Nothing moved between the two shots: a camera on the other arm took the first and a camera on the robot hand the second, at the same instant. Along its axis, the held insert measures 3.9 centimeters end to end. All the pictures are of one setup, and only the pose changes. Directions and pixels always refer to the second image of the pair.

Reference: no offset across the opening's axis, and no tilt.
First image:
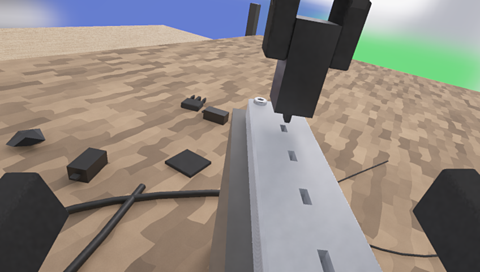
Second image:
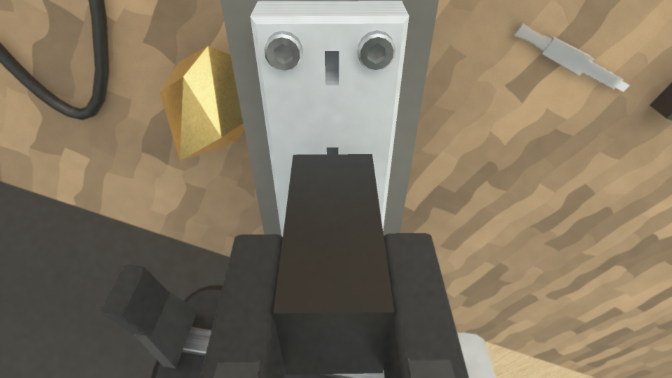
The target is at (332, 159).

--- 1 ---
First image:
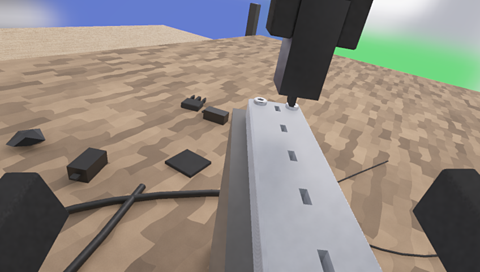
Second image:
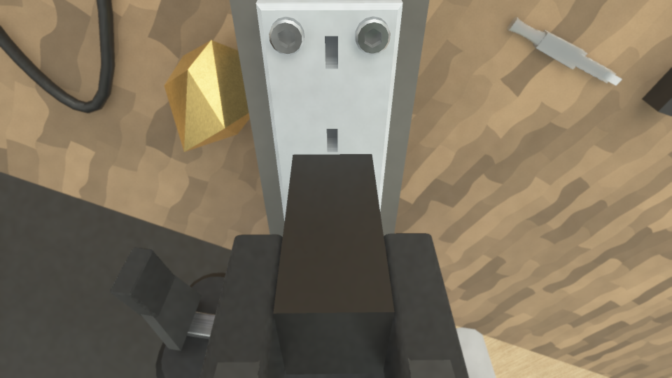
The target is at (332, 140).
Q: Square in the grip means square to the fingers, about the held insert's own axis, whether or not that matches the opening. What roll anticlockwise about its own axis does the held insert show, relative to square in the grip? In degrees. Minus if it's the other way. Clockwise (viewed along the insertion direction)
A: 0
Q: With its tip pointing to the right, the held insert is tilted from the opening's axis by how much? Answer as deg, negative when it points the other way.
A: 0
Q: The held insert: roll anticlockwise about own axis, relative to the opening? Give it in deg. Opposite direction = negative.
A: 0
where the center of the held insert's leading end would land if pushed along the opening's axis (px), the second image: (332, 141)

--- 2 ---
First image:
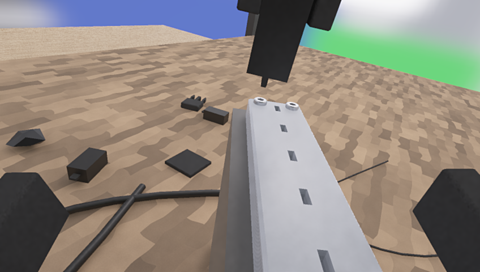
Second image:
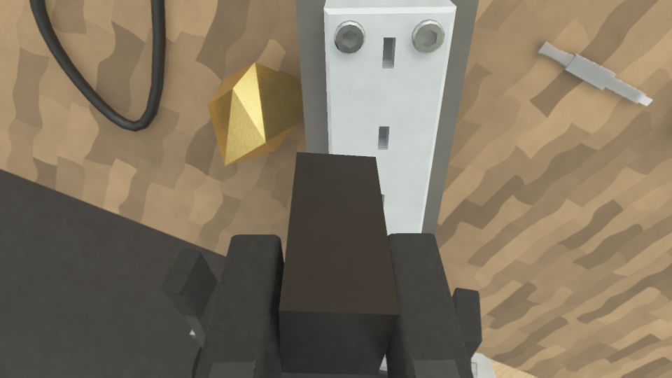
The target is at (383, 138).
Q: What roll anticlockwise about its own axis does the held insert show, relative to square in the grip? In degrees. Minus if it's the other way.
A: -5
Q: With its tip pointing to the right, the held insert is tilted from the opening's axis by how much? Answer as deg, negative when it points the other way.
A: -2
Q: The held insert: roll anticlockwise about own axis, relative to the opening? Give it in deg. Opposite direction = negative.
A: -6
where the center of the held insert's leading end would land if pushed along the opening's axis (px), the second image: (335, 133)

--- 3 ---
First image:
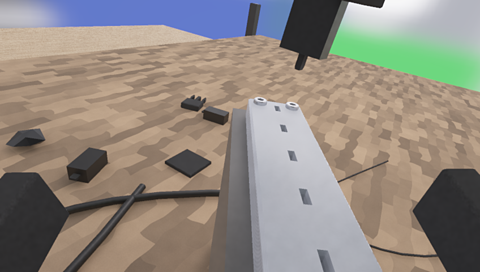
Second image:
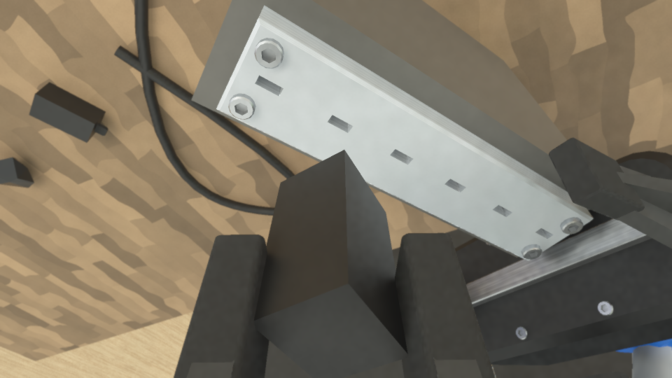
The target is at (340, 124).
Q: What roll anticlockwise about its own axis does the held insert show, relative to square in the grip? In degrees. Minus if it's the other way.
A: 31
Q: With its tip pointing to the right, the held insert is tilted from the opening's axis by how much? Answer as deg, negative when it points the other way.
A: 0
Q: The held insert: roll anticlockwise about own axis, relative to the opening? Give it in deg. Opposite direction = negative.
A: -27
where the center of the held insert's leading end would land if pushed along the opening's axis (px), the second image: (335, 121)
